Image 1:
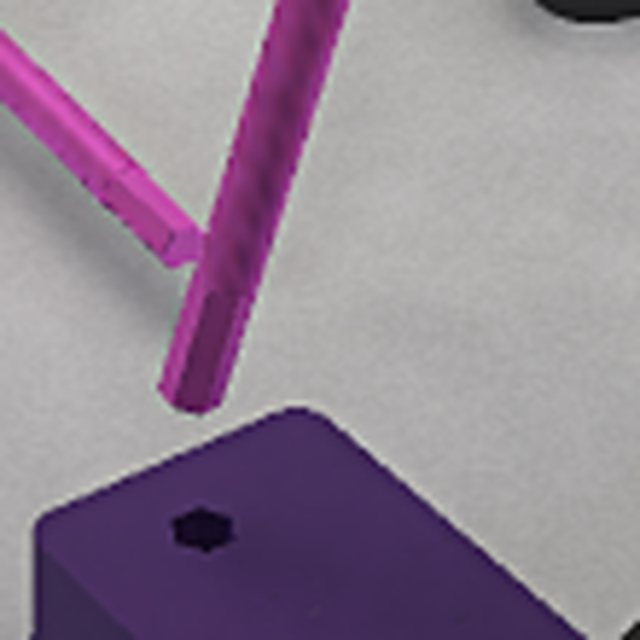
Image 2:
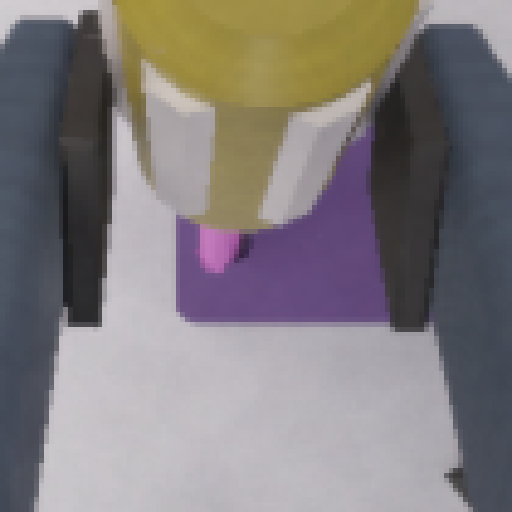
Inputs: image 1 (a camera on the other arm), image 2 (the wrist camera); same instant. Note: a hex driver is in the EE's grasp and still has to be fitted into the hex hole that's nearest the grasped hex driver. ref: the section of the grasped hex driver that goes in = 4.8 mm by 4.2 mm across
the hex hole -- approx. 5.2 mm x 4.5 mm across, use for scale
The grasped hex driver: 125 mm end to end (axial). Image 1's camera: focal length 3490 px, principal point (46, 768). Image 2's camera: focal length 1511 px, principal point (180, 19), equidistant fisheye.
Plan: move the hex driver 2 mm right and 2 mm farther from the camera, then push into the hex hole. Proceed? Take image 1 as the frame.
Not yet. That move goes the wrong way. Tilt the hex driver's rear end 13° left and 10° closer to the camera, pivoting on its tip. Turn it 18° clockwise, as seen from its rear end. Move the hex driver 2 mm right and 2 mm closer to the camera. Then push it straight in.
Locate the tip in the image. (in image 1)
(188, 400)
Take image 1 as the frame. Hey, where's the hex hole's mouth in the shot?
(203, 529)
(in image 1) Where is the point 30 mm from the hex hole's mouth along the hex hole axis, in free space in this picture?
(224, 193)
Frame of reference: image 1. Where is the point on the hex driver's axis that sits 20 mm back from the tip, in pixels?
(265, 153)
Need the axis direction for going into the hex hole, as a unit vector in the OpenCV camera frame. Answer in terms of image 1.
[-0.02, 0.71, 0.70]
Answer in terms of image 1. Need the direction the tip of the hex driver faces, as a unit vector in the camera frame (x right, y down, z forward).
[-0.24, 0.79, 0.56]
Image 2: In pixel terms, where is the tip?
(216, 256)
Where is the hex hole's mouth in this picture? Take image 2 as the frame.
(233, 245)
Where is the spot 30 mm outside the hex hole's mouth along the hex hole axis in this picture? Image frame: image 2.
(241, 281)
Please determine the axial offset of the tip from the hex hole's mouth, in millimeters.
10
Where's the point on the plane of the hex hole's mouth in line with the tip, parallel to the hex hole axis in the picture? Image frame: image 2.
(214, 245)
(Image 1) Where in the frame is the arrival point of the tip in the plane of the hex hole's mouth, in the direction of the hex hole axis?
(182, 510)
